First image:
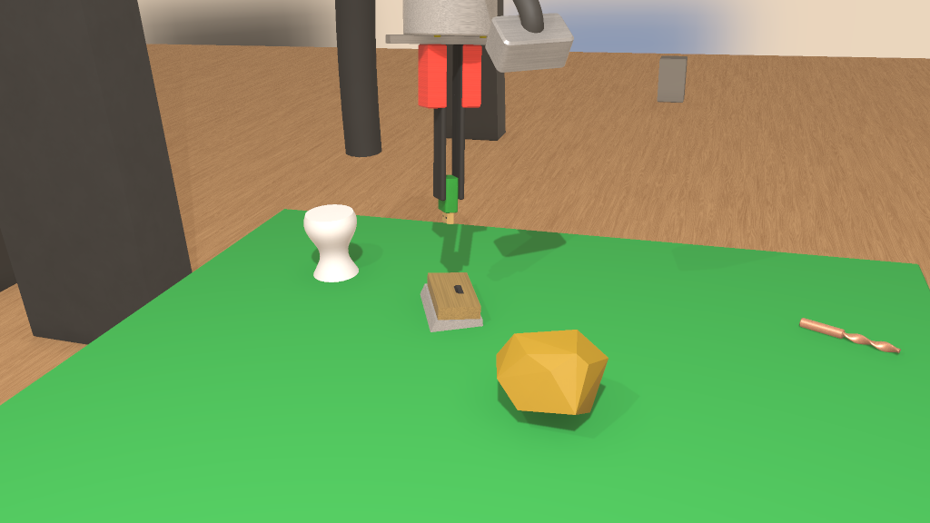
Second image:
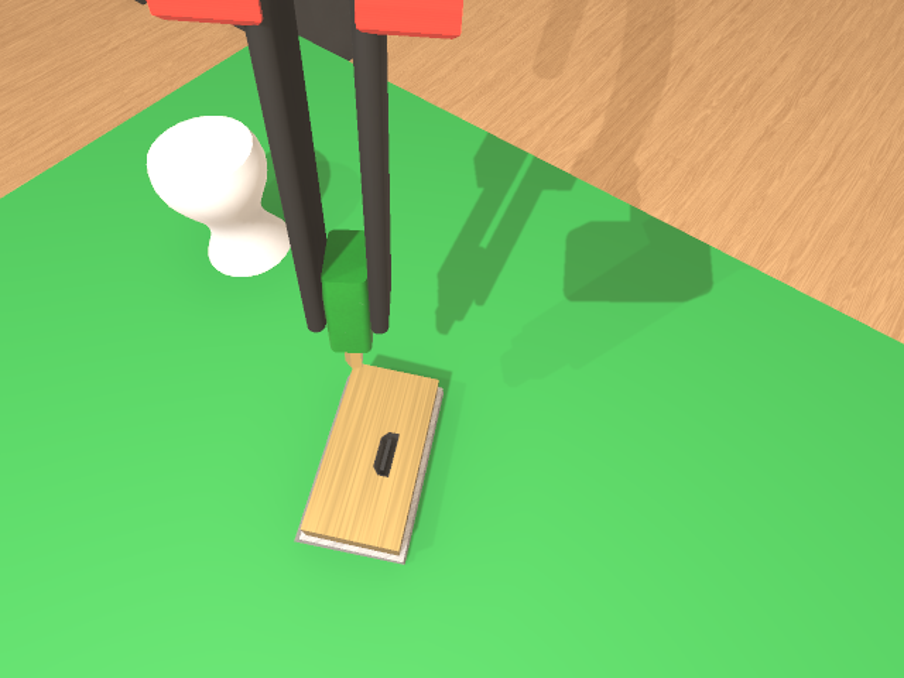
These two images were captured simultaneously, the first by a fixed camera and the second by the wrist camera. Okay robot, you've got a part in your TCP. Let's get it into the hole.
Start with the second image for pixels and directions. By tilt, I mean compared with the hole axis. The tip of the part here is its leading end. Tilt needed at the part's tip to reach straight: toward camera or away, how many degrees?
Away, 7°
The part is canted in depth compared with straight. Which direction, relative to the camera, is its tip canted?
Toward the camera
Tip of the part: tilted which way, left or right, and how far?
3° to the left
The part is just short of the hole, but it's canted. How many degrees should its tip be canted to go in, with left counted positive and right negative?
-3°
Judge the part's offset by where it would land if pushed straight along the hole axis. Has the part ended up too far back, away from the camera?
Yes
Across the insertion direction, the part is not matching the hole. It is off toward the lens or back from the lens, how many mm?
Back from the lens, 15 mm.
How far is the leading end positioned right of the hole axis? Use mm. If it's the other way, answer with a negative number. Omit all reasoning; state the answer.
-4
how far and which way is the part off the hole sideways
4 mm left
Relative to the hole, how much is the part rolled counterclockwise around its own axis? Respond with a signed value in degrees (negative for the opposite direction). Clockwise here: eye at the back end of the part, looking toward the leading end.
12
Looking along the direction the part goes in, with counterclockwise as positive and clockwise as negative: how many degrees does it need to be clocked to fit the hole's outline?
-12°
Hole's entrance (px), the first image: [458, 289]
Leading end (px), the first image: [447, 222]
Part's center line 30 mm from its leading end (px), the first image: [448, 183]
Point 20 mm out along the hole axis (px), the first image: [460, 265]
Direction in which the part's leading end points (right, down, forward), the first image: [-0.03, 0.96, 0.29]
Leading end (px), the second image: [355, 346]
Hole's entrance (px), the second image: [385, 453]
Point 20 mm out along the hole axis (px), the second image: [383, 434]
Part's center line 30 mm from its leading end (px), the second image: [348, 270]
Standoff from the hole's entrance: 51 mm
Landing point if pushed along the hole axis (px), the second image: [368, 415]
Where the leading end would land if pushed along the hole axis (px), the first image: [444, 282]
